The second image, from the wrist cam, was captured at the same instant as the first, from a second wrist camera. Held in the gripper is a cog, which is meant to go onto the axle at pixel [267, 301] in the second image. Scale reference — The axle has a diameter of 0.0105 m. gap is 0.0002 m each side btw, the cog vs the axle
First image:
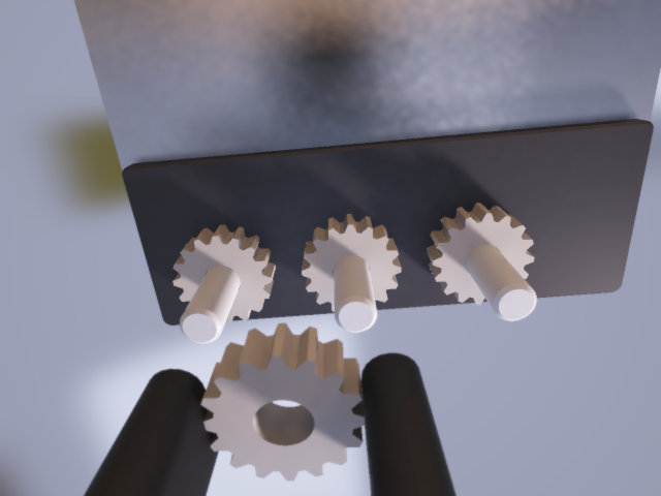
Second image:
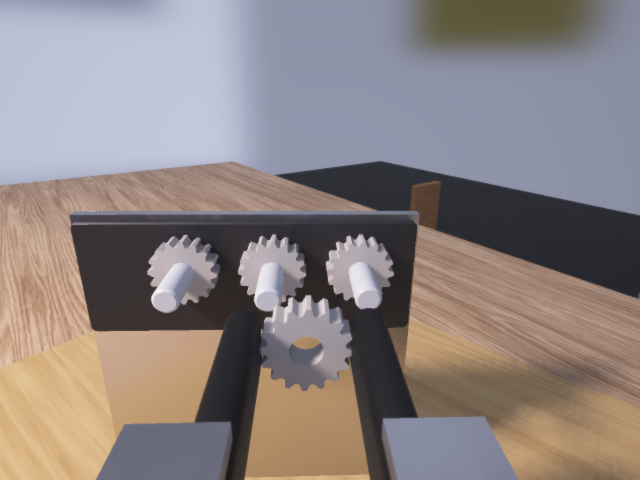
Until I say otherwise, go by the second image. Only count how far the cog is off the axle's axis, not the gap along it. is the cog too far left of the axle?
no
